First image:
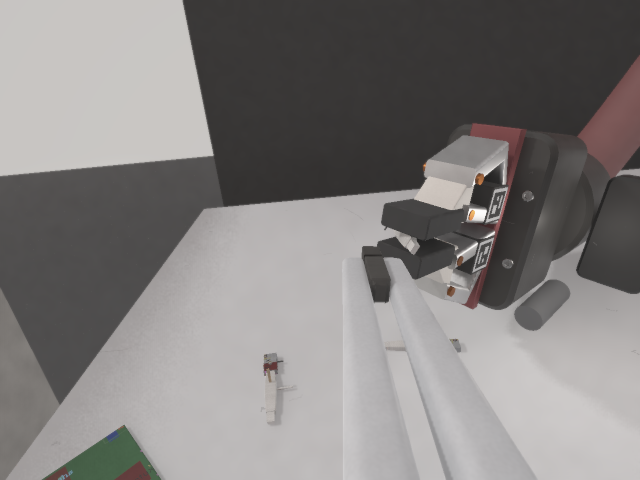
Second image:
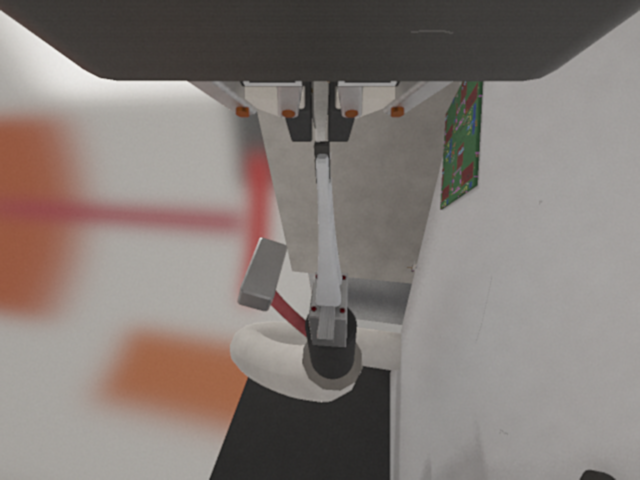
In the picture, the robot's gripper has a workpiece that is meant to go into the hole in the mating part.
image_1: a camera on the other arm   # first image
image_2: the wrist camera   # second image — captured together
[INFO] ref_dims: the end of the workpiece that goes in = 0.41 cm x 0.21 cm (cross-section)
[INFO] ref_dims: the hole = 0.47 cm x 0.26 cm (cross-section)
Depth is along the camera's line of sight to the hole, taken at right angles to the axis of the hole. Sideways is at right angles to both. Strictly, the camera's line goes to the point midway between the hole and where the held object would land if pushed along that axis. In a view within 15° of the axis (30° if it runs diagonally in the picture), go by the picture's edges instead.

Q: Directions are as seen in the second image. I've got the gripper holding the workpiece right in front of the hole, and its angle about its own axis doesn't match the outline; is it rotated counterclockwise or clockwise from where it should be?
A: It's rotated 28° counterclockwise from where it should be.

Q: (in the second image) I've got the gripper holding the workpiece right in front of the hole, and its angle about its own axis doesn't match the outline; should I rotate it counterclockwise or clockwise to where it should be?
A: Rotate it 28° clockwise.

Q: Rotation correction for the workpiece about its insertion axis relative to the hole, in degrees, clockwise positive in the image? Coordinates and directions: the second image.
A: +28

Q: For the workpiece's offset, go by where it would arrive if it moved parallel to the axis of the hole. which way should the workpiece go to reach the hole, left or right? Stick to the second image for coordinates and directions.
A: right

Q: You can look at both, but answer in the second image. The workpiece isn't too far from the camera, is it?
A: No, it isn't.

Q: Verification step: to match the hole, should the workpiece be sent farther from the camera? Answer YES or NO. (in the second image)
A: YES

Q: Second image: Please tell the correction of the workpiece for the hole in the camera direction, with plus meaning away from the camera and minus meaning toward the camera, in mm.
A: +17.7 mm

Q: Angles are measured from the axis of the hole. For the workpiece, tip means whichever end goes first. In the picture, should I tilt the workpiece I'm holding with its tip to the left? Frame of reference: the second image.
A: No

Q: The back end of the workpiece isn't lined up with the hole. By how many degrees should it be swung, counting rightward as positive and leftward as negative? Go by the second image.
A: -3°
